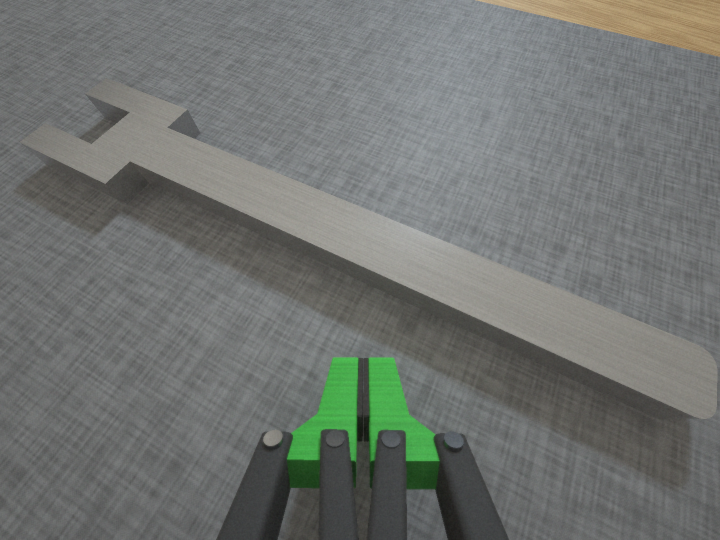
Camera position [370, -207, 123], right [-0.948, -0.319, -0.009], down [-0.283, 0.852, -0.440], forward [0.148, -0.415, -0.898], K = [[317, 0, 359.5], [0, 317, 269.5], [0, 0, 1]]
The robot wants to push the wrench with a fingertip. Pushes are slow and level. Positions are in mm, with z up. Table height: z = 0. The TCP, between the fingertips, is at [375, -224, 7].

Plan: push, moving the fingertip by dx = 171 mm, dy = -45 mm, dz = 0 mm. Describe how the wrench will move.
It slides along with almost no turn.

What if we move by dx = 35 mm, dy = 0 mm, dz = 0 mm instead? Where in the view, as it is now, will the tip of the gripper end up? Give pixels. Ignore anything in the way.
[273, 337]
